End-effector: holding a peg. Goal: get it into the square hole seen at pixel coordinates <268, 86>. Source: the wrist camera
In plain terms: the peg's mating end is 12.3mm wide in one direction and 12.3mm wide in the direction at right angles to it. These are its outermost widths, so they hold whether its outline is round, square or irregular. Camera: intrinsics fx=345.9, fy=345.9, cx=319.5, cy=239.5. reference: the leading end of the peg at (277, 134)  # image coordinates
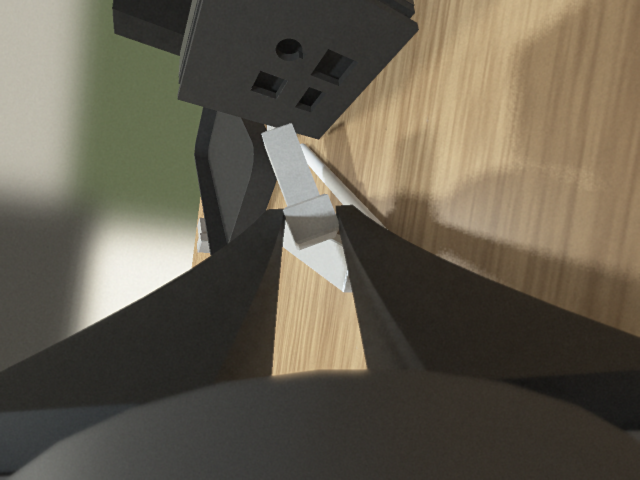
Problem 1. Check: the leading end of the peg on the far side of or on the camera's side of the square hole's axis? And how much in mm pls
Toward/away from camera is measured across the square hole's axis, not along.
Camera's side, 7 mm

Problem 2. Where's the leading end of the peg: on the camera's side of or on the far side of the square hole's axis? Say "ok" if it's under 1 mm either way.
Camera's side

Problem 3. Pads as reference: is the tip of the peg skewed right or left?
Left

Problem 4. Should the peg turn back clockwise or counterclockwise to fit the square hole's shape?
clockwise

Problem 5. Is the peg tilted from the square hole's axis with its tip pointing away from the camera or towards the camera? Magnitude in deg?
Towards, 8 degrees

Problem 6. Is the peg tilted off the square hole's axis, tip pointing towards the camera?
Yes

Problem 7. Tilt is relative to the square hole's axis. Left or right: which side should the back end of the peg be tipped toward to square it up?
Left

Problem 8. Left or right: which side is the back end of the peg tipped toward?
Right

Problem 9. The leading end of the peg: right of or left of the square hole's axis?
Right

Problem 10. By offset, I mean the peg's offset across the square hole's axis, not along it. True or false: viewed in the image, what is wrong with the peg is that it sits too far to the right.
True

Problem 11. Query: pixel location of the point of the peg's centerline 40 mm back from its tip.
(312, 227)

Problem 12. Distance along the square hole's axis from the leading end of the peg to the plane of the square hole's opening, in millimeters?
30 mm

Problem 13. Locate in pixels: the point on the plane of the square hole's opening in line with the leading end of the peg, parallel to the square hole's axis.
(275, 74)

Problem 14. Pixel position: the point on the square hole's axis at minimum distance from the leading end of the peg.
(270, 144)
